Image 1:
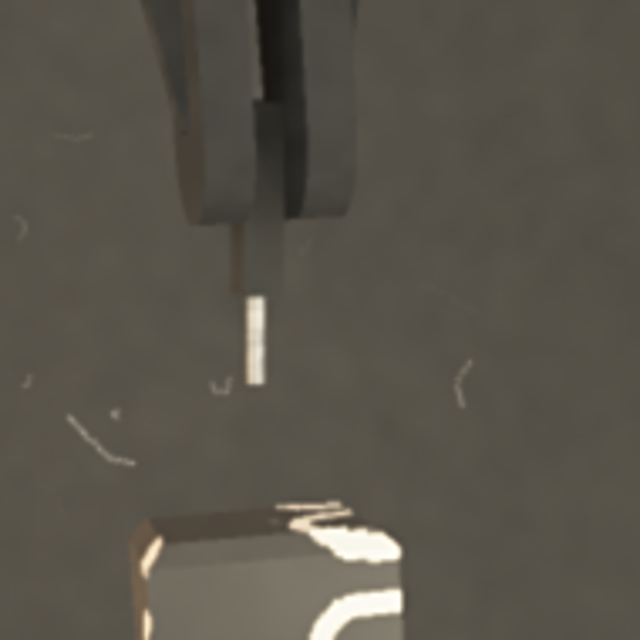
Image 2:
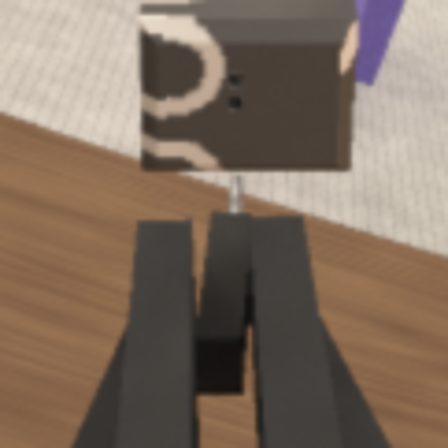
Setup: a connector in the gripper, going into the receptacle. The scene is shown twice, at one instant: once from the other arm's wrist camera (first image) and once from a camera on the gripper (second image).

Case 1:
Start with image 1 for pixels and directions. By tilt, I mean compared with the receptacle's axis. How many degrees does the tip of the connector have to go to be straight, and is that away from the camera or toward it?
2.0°, away from the camera
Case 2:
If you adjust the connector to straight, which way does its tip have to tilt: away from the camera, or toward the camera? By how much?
Away from the camera, 2.0 degrees
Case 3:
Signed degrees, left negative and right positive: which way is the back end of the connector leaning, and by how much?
+4.0°
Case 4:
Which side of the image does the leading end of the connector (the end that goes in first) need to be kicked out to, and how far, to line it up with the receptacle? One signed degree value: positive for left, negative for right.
-4.0°
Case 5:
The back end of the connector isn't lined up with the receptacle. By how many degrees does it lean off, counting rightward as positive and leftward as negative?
+4.0°
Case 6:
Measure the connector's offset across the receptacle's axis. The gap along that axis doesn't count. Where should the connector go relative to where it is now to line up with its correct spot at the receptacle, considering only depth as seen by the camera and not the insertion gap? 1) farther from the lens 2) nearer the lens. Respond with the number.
2
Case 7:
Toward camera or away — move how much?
3.6 mm toward the camera.
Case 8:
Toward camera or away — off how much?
3.6 mm away from the camera.
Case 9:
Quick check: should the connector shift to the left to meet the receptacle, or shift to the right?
It should shift to the right.
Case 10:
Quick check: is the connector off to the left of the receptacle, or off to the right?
It's off to the left.
